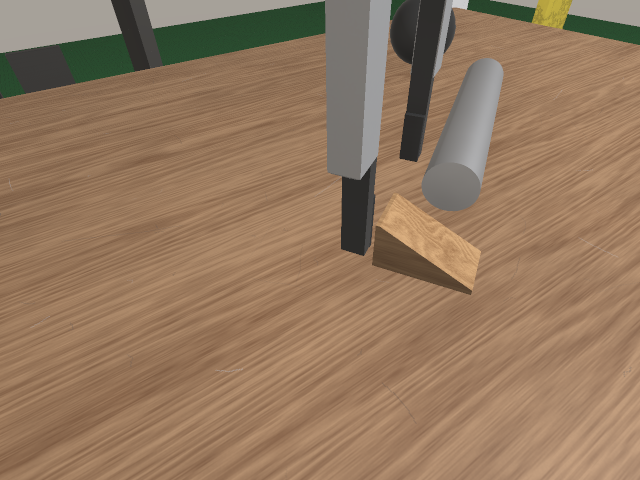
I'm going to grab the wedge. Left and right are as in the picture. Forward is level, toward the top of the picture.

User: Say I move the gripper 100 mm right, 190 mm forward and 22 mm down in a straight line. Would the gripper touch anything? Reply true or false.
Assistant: true
